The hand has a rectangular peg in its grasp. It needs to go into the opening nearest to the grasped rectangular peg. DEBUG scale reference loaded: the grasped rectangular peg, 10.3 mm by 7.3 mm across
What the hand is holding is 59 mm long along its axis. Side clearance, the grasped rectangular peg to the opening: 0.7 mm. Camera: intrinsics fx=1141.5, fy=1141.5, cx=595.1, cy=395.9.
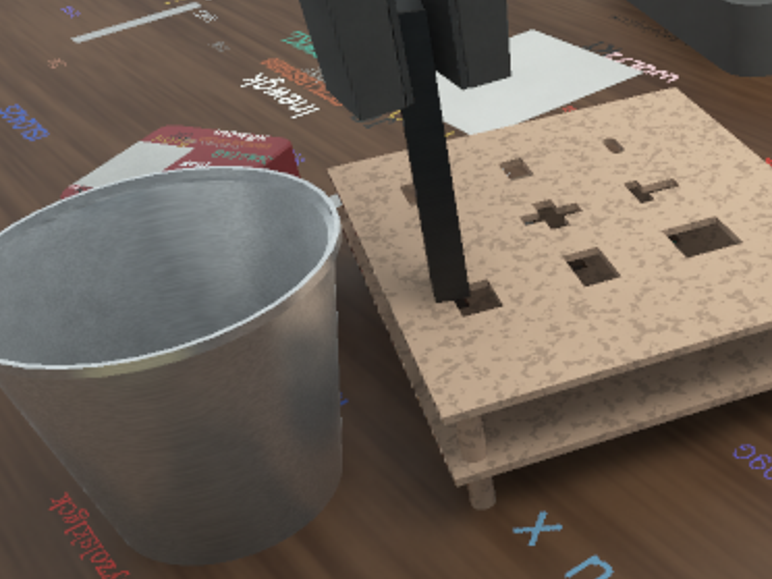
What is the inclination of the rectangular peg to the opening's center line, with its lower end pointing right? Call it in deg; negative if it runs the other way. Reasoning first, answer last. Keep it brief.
Lower end at [450, 289]
50 mm back along its center line: [410, 52]
If it were straight, that would be at [408, 58]
The difference has a component of 3.6 px right
At about 5.47 px/mm, that's 3.6 / 5.47 = 0.7 mm
Its tail end leans asin(0.7 / 50) = 1° that way, so its lower end points left
=> -1
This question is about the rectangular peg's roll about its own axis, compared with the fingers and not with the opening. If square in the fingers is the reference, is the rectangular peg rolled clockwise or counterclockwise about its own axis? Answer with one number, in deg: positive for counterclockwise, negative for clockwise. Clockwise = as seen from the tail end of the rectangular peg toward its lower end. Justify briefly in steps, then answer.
Across its lower end, its midline runs from [433, 292] to [467, 286]
Square in the fingers, that would run from [434, 294] to [466, 284]
So it's rolled about 17° clockwise
=> -17
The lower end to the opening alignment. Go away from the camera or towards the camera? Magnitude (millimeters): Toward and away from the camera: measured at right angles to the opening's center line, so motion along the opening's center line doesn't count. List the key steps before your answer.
Lower end at [450, 289], opening at [475, 297]
Gap along the axis ≈ 0.5 mm
Pushed straight in, it lands at [450, 291]
Its miss has a component of 9.9 px away from the camera
Scale that way ≈ 2.53 px/mm
Offset = 9.9 / 2.53 = 3.9 mm
=> 3.9 mm towards
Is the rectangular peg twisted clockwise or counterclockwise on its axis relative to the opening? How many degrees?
8° clockwise
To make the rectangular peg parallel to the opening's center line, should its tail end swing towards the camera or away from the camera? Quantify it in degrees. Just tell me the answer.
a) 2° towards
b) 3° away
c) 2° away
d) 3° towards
d
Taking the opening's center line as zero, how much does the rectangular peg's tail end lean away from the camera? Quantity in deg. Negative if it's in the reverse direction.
+3
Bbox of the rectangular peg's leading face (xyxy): [430, 275, 470, 304]
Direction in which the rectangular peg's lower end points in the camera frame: [0.08, 0.83, 0.56]
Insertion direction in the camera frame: [0.08, 0.79, 0.61]
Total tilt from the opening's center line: 4°
